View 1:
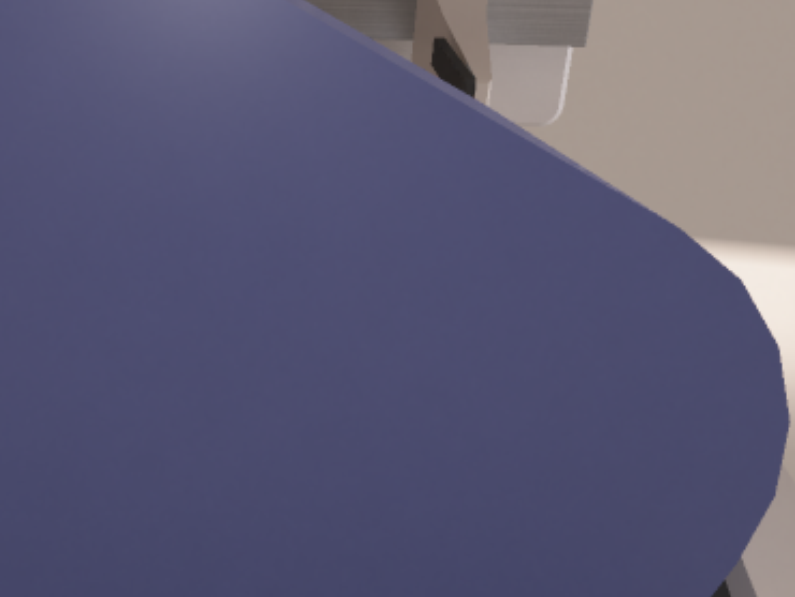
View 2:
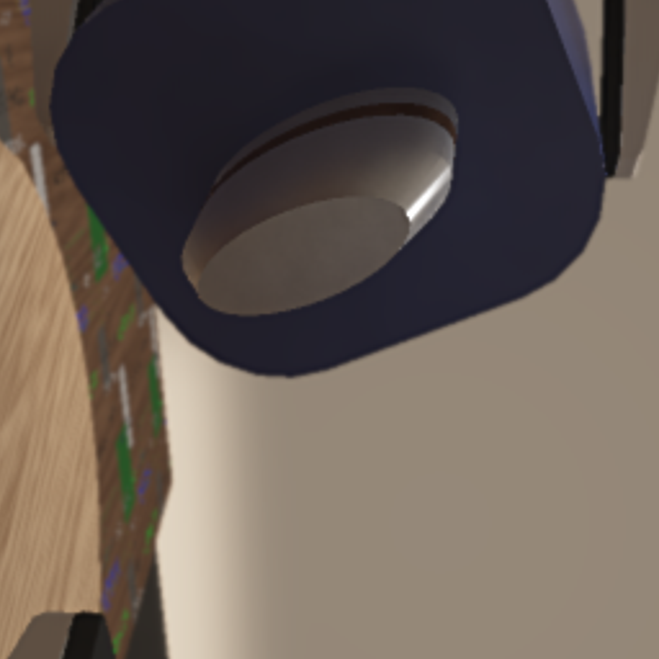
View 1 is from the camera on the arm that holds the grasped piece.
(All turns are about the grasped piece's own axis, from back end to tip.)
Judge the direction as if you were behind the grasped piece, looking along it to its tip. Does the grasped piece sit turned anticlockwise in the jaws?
no
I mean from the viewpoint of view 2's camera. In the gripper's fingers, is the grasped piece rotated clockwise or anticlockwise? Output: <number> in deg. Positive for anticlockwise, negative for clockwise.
26.6
